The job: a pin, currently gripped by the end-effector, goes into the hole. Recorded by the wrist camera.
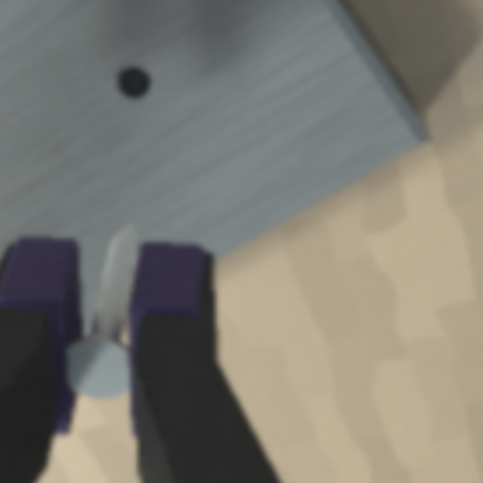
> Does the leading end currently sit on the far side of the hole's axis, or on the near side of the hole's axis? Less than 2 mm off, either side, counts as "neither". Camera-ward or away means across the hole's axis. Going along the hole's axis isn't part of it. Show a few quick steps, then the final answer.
Leading end at [130, 224], hole at [133, 83]
Gap along the axis ≈ 34.5 mm
Pushed straight in, it lands at [150, 135]
Its miss has a component of 45.8 px to the far side
Scale that way ≈ 4.75 px/mm
Offset = 45.8 / 4.75 = 9.6 mm
Answer: Far side
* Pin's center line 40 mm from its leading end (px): [100, 363]
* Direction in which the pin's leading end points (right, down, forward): [-0.01, -0.47, 0.88]
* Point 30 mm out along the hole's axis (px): [113, 155]
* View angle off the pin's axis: 30°
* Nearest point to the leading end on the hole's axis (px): [110, 167]
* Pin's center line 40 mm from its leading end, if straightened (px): [100, 365]
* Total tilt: 0°
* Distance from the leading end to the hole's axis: 11.1 mm
